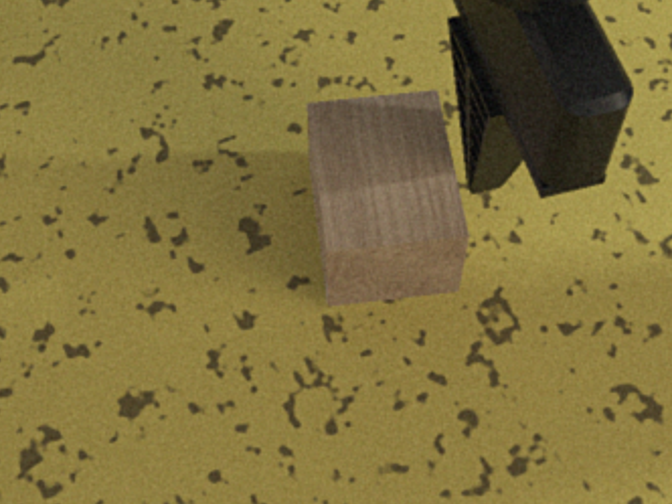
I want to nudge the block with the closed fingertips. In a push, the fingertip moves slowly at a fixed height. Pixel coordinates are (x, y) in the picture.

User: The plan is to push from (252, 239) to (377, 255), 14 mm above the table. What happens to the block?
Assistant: It slides, and turns counterclockwise by about 30° (seen from above).
